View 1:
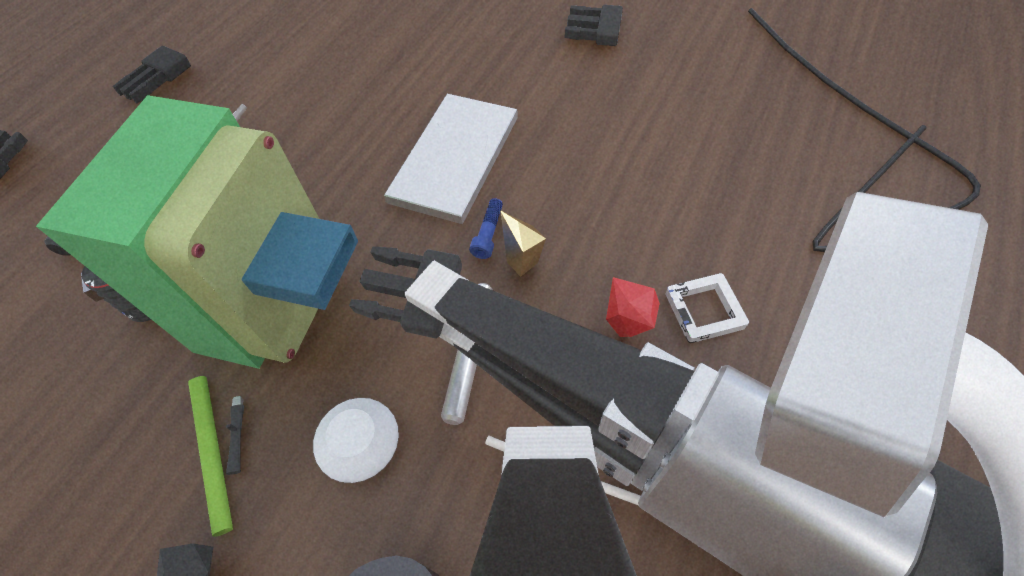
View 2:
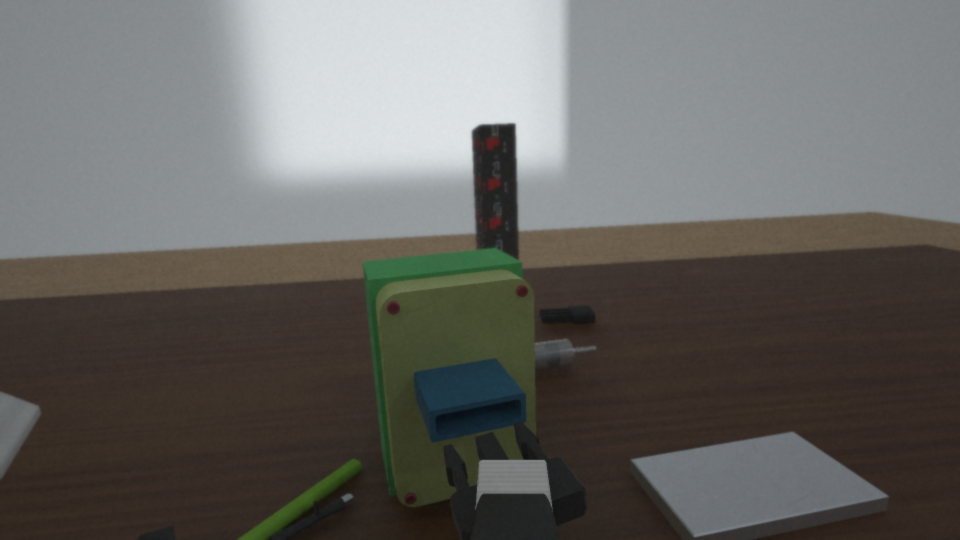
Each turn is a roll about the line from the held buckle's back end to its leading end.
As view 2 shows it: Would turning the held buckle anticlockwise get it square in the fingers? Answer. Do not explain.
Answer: No
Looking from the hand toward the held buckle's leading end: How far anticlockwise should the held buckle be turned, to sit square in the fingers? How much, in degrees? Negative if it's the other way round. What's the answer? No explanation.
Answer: -6
